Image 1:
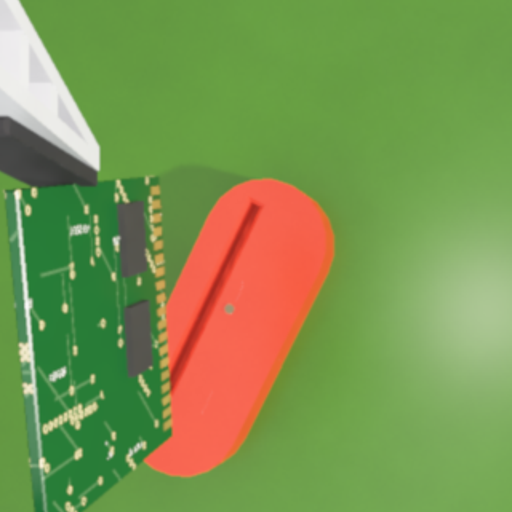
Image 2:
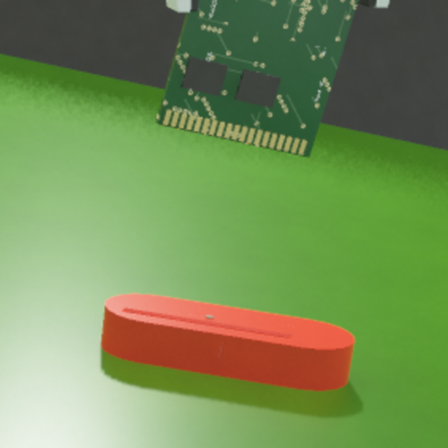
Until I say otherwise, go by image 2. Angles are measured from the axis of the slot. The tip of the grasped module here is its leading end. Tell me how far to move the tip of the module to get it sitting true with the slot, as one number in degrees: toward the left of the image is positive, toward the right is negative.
-9°

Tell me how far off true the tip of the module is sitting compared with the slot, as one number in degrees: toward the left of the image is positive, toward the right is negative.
9°

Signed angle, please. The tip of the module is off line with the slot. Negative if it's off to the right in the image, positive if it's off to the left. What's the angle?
9°

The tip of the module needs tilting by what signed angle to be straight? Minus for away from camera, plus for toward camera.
-2°

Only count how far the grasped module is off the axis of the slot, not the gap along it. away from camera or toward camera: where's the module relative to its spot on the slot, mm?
away from camera, 5 mm
